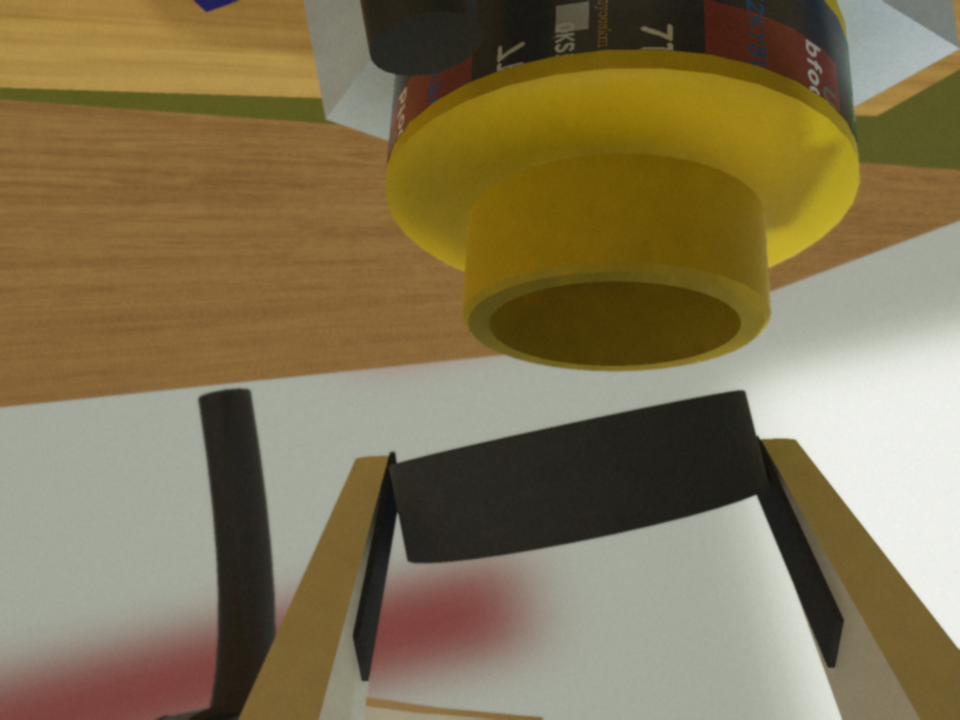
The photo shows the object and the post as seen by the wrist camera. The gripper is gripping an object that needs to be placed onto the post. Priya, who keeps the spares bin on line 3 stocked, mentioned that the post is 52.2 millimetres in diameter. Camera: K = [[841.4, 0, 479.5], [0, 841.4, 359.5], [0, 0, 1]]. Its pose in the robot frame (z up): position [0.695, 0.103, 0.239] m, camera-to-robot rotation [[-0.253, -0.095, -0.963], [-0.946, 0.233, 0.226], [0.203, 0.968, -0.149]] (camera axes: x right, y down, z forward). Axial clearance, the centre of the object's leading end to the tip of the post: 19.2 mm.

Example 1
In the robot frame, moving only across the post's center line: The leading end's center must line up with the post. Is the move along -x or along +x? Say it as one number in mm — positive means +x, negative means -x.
-7.0
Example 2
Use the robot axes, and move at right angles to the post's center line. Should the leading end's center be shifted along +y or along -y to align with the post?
-y
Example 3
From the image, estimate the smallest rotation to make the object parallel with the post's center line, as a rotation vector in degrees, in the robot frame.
[-12, 14, 0]
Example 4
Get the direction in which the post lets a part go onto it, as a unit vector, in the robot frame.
[-0.21, -0.20, -0.96]
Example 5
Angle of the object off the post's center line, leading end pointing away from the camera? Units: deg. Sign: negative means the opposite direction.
-12
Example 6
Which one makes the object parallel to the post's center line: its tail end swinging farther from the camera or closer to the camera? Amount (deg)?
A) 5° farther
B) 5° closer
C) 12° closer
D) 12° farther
C
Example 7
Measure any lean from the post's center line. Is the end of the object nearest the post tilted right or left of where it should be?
left
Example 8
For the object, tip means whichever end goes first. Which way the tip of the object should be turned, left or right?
It should be turned to the right.
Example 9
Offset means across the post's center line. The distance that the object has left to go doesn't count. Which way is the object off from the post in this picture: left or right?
left
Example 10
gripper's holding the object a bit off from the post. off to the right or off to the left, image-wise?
to the left
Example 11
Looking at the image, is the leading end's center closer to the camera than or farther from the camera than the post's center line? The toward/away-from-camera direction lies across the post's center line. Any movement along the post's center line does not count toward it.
Closer
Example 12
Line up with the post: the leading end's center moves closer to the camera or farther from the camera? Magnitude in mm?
6.2 mm farther
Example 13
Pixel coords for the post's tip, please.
[612, 329]
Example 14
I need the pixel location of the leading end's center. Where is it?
[563, 429]
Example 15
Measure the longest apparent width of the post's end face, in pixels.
295
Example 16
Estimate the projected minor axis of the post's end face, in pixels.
99
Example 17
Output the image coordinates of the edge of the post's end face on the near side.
[617, 271]
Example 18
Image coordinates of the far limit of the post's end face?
[608, 371]
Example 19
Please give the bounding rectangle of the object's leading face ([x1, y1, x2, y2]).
[388, 389, 744, 465]
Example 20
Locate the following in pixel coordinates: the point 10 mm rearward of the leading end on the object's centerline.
[577, 490]
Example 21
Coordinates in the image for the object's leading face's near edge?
[568, 423]
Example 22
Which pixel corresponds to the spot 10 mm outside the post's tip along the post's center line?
[611, 385]
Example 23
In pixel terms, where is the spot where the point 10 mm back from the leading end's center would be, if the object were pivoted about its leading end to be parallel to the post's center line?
[562, 491]
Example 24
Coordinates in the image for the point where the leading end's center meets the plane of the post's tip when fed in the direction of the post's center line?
[566, 316]
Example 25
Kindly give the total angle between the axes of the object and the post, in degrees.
18
